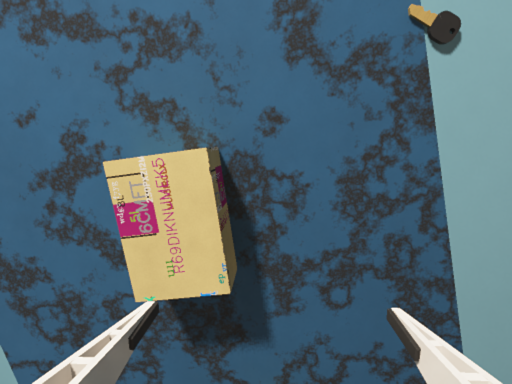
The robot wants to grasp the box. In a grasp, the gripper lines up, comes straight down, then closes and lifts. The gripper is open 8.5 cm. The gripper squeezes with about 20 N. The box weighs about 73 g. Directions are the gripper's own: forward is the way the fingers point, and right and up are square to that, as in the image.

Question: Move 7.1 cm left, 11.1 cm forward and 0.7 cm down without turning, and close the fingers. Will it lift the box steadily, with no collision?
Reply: Yes
